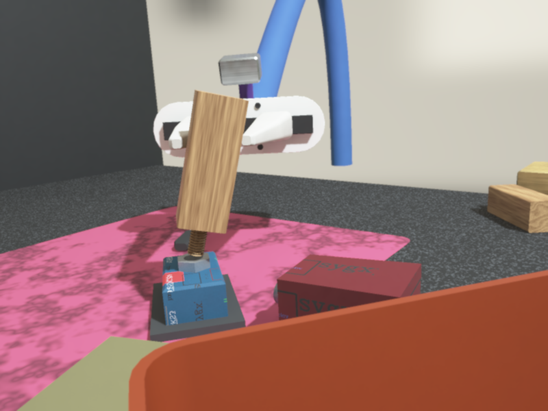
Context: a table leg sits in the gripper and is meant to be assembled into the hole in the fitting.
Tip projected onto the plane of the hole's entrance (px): [196, 259]
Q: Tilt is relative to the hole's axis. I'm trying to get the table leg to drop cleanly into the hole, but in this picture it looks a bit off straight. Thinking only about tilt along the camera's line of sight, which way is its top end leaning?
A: Toward the camera
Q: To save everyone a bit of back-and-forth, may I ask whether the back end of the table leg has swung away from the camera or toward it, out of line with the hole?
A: Toward
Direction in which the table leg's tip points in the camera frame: [-0.19, 0.96, 0.22]
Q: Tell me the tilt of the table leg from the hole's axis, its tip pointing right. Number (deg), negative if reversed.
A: -14
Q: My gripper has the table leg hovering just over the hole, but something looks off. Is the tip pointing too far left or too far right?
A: Too far left.
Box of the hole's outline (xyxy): [183, 254, 202, 260]
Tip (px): [195, 253]
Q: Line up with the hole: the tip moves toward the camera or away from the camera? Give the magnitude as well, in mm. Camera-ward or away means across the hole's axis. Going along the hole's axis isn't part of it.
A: Away, 5 mm
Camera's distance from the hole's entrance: 28.3 cm
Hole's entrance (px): [193, 257]
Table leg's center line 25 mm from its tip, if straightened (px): [191, 212]
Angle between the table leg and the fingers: 89°
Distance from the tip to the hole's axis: 5 mm
